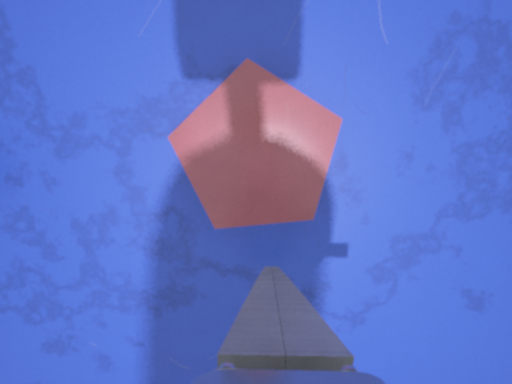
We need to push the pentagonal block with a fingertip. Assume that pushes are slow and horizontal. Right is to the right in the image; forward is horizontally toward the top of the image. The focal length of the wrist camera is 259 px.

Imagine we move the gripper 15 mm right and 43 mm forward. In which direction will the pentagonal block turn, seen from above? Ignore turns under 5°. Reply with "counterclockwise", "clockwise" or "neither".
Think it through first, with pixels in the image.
The push goes from (271, 272) to (301, 201).
In the image, it goes mostly up.
The center of mass is at (257, 155).
The push's line passes right of the center of mass.
Pushing up, right of the center of mass, turns it counterclockwise.
Answer: counterclockwise
